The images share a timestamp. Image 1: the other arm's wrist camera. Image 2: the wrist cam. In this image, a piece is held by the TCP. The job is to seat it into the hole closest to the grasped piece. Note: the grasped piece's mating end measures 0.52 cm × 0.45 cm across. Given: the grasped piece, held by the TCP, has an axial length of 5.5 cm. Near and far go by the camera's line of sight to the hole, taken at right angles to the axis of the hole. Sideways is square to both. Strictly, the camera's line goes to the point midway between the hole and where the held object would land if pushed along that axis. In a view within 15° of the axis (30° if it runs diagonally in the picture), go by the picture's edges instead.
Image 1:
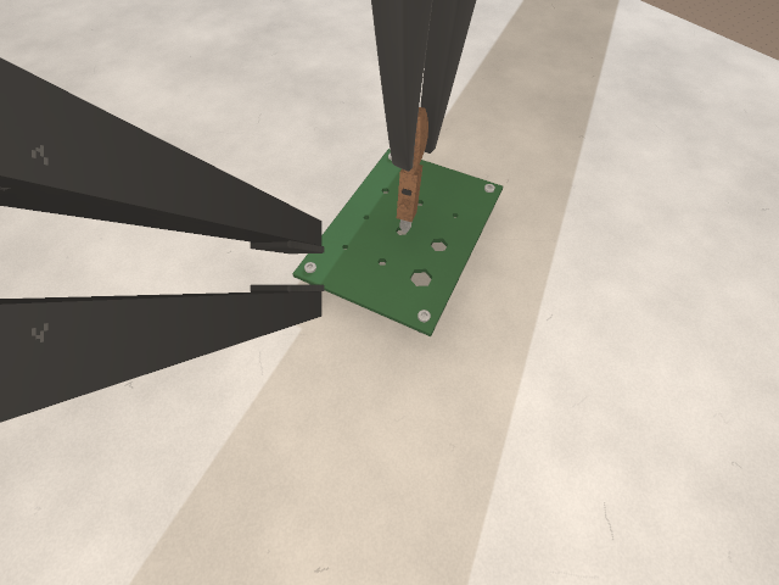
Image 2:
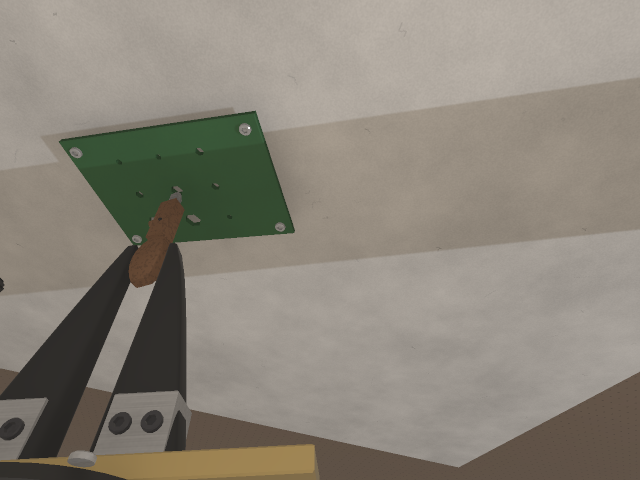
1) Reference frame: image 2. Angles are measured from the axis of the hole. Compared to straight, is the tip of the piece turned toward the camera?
No
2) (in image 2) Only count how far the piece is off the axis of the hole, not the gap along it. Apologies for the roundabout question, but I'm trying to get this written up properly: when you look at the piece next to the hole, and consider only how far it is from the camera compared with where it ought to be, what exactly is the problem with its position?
It's too far from the camera
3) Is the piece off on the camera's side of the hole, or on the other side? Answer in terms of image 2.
the other side
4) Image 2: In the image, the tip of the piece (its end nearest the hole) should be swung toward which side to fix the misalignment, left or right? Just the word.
right
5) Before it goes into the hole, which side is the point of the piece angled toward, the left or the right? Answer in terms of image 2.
It's angled toward the left.
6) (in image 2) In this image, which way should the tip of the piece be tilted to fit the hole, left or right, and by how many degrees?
Right, 5 degrees
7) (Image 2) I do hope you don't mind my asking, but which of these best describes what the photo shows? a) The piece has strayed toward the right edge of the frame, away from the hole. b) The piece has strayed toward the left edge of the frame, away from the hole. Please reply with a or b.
a
